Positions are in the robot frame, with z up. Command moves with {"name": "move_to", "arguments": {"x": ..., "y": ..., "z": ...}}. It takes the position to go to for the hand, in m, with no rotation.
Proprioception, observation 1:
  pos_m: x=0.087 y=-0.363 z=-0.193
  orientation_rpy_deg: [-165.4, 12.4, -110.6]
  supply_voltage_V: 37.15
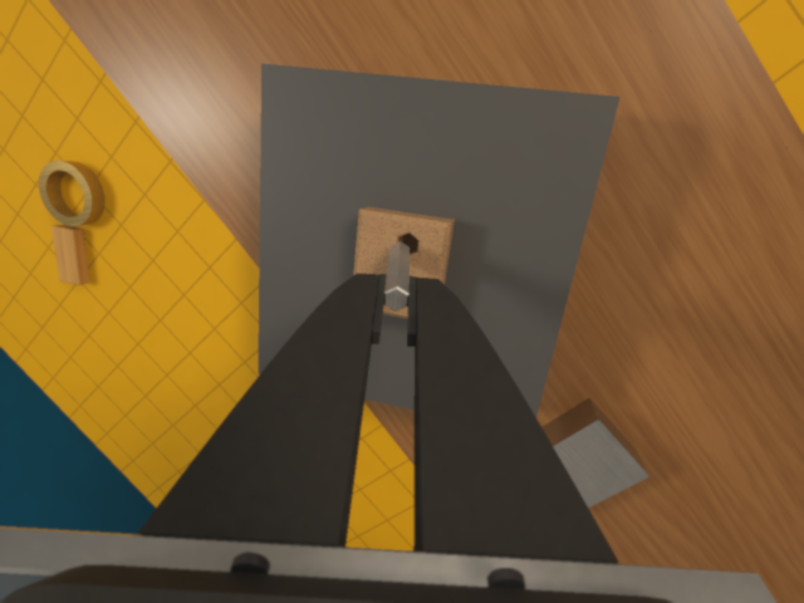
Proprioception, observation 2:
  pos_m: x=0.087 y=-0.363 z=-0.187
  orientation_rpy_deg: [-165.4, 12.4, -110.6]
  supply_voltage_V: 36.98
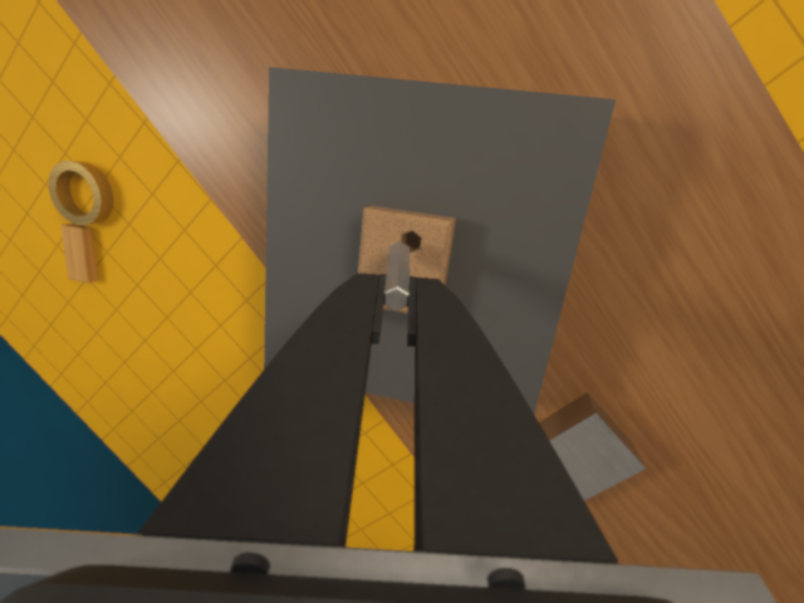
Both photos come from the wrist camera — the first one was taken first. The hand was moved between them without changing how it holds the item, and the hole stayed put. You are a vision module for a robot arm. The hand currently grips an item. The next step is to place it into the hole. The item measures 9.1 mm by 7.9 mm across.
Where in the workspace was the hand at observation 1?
x=0.087 y=-0.363 z=-0.193
